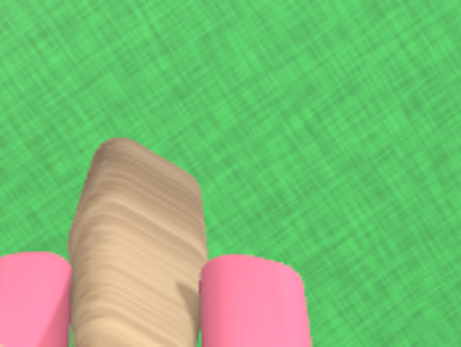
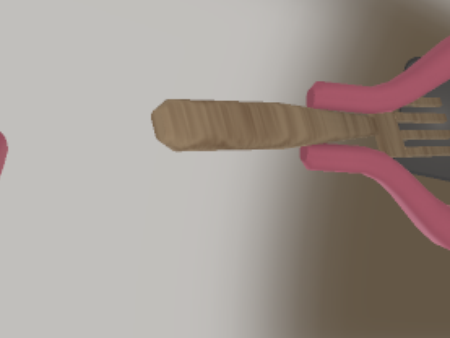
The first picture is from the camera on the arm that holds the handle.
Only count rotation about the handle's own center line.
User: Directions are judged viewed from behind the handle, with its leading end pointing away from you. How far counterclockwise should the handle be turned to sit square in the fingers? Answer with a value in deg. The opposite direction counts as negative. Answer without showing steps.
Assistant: +30
